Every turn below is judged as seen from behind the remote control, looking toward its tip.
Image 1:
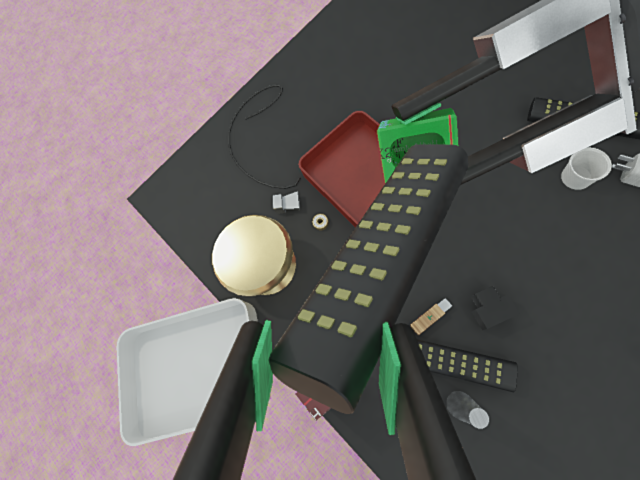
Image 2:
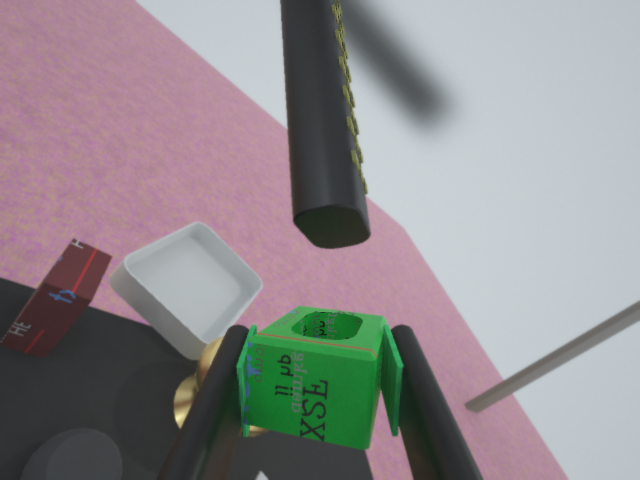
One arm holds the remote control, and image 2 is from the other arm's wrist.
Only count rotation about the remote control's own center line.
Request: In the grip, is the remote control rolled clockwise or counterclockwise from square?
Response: counterclockwise
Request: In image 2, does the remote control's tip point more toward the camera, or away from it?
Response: toward
